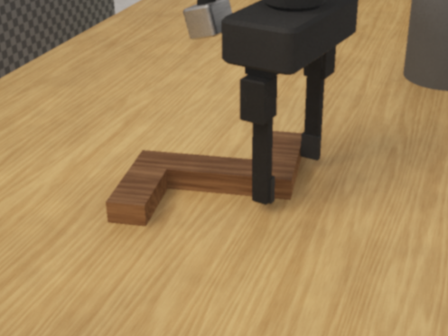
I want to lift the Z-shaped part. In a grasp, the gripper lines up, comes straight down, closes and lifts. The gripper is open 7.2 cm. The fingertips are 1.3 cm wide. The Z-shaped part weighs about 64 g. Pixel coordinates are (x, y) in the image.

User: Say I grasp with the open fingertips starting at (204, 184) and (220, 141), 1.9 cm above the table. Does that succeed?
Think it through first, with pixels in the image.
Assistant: Way in: clear.
Between the pads: nothing. They close 0.2 cm short of it.
Answer: No.
